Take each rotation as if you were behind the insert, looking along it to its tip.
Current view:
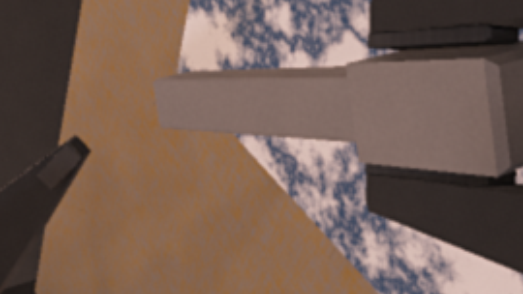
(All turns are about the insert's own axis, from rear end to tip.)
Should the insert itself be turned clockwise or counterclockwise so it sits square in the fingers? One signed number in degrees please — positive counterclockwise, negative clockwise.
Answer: -12
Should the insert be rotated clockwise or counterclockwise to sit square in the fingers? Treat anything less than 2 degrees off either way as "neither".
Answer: clockwise
